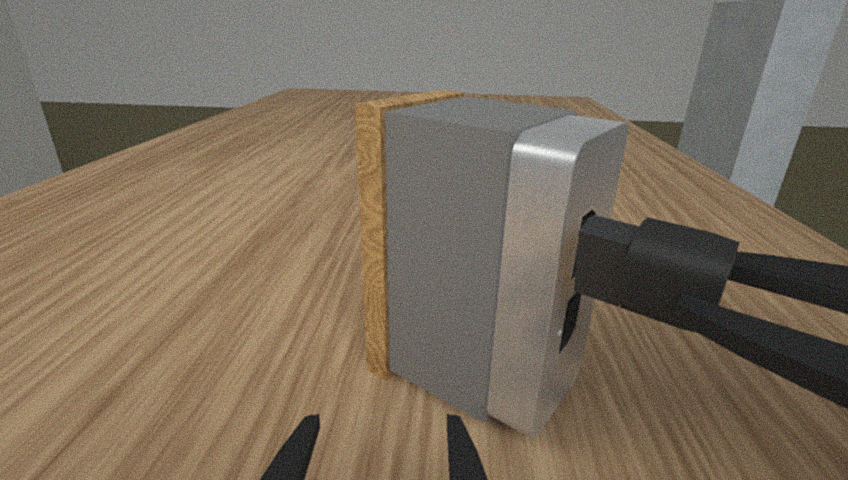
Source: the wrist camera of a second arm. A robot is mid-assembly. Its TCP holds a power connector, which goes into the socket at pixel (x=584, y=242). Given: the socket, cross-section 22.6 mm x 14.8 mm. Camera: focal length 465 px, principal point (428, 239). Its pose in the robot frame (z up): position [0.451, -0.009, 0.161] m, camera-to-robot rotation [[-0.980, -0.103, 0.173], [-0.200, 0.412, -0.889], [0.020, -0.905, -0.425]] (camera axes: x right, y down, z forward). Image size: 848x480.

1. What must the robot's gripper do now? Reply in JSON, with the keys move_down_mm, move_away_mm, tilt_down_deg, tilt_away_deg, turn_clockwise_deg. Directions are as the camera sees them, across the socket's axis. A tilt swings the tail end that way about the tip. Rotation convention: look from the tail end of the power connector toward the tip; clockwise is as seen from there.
{"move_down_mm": -2.0, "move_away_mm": 17.6, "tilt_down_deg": 0, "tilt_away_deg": 0, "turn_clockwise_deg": 14}
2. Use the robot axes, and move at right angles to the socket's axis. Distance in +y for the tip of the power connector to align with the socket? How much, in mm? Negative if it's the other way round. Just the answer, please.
-15.1
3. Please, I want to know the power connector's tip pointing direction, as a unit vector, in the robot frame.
[0.90, -0.44, 0.00]
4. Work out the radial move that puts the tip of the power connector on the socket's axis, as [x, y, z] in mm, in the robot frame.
[-7.4, -15.1, -5.6]
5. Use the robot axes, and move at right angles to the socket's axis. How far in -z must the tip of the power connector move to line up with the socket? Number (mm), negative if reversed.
5.6
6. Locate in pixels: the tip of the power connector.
(585, 249)
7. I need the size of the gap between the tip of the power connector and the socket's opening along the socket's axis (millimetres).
5.7
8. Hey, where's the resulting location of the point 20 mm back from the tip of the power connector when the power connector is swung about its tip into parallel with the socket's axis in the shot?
(658, 270)
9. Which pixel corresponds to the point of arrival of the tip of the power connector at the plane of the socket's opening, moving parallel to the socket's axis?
(567, 243)
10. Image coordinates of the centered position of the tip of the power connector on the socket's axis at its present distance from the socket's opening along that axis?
(601, 247)
